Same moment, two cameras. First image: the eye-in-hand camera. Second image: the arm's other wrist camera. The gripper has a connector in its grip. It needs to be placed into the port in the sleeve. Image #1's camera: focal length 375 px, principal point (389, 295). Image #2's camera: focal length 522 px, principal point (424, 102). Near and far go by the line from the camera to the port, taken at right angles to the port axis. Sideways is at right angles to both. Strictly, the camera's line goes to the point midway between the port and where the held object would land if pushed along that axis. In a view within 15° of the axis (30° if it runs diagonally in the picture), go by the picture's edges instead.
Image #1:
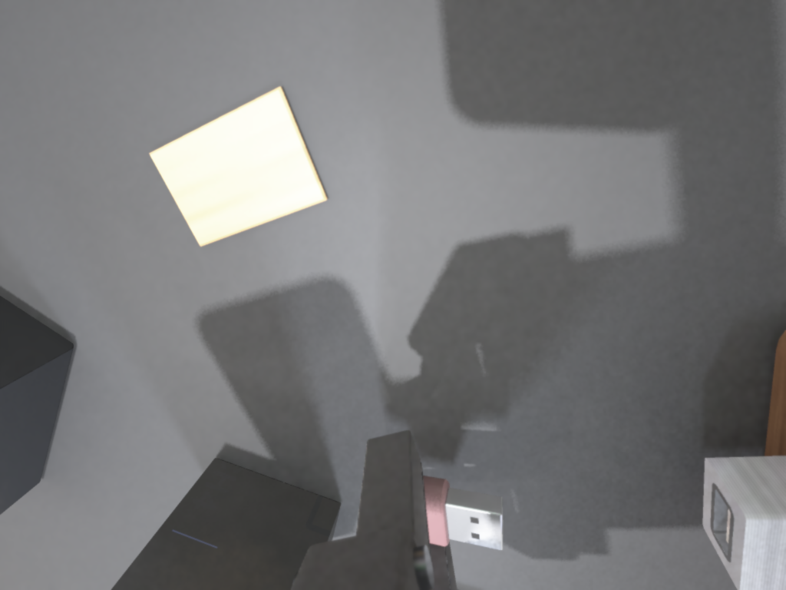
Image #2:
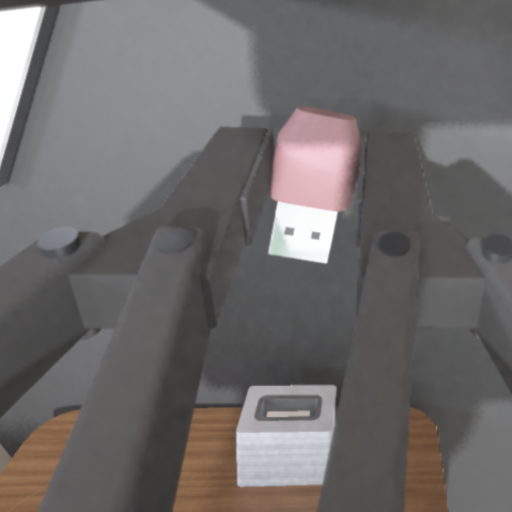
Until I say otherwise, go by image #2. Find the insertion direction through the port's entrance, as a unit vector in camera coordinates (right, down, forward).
[-0.08, 0.97, 0.24]
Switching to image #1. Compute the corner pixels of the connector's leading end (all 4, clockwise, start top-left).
(502, 496), (503, 531), (502, 551), (501, 515)
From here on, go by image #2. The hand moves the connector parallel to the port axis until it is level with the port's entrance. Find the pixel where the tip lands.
(295, 416)
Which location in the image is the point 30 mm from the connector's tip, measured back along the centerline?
(326, 115)
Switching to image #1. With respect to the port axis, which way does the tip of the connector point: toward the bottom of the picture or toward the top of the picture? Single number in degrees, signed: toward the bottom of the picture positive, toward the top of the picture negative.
9
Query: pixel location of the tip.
(502, 523)
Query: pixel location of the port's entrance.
(721, 522)
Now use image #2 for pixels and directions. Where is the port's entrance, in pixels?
(289, 407)
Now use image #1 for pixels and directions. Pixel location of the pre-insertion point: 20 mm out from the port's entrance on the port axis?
(606, 520)
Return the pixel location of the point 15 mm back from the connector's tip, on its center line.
(435, 510)
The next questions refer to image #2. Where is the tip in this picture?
(299, 254)
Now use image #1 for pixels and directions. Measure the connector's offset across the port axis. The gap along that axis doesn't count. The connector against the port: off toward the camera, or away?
toward the camera
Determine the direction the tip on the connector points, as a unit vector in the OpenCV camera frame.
[0.95, 0.01, -0.32]
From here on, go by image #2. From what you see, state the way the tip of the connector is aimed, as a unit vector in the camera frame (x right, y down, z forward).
[-0.22, 0.97, 0.14]
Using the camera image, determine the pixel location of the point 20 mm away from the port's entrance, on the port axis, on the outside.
(290, 333)
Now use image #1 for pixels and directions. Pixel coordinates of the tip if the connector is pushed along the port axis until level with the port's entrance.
(729, 528)
